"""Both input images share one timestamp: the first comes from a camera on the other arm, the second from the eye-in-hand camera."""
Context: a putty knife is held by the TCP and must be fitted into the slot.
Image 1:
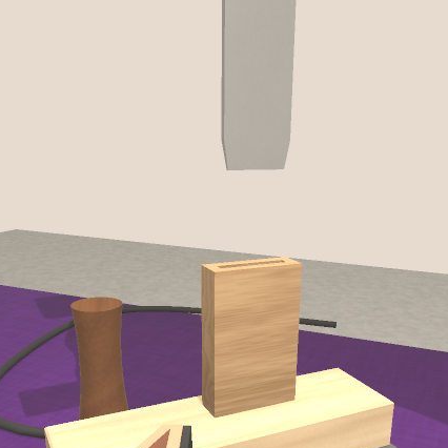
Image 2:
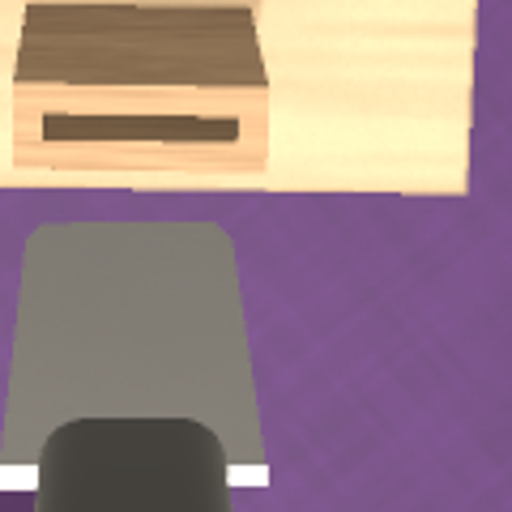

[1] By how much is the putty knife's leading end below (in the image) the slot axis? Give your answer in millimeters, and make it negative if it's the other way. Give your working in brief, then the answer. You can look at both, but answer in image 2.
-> Leading end at [128, 226], slot at [140, 128]
Gap along the axis ≈ 28.0 mm
Pushed straight in, it lands at [127, 158]
Its miss has a component of 30.5 px toward the bottom of the picture
Scale that way ≈ 8.48 px/mm
Offset = 30.5 / 8.48 = 3.6 mm
Answer: +3.6

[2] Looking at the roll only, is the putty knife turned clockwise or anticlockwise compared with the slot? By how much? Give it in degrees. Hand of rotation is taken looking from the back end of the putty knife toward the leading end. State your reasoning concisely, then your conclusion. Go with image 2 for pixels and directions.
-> Across its leading end, its midline runs from [42, 227] to [214, 225]
Matched to the slot, that would run from [42, 225] to [214, 227]
So it's rolled about 1° anticlockwise
Answer: anticlockwise, 1 degree

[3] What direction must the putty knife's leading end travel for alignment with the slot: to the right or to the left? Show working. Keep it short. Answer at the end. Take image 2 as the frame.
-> Leading end at [128, 226], slot at [140, 128]
Gap along the axis ≈ 28.0 mm
Pushed straight in, it lands at [127, 158]
Its miss has a component of 12.8 px to the left
Scale that way ≈ 8.75 px/mm
Offset = 12.8 / 8.75 = 1.5 mm
Answer: right
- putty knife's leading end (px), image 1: [256, 169]
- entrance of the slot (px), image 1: [252, 264]
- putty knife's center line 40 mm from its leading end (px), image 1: [259, 10]
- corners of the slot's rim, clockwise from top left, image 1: [216, 266], [281, 259], [286, 262], [220, 268]
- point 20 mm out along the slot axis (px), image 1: [253, 197]
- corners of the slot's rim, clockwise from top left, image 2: [42, 113], [238, 116], [237, 143], [42, 139]
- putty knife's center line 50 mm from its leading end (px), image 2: [131, 386]
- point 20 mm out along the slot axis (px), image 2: [142, 173]
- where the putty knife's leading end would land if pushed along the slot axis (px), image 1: [253, 267]
